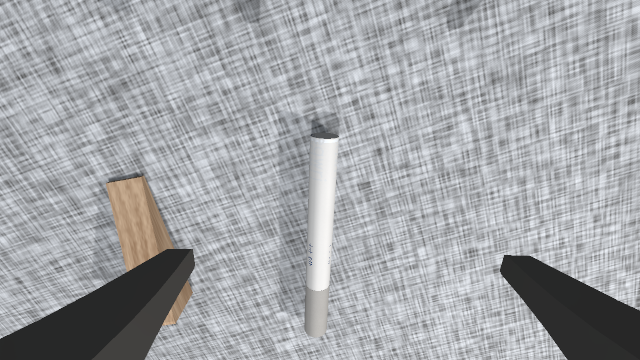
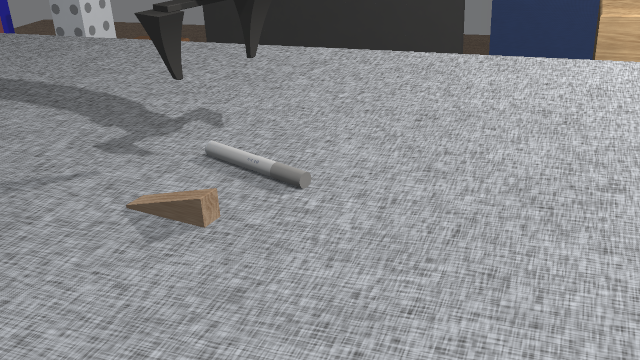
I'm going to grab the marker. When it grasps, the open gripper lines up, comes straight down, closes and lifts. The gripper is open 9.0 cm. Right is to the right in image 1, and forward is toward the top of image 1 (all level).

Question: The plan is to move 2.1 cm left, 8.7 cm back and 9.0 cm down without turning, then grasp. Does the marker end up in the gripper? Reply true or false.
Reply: true

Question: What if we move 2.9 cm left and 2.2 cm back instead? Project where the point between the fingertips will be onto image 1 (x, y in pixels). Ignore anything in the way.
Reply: (256, 317)

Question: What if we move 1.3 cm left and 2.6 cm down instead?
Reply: (308, 218)

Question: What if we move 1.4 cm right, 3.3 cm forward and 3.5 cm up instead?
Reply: (477, 211)

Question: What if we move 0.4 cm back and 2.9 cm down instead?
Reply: (341, 224)

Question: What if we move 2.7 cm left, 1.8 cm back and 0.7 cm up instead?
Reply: (254, 326)

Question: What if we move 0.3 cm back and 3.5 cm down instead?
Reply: (340, 212)
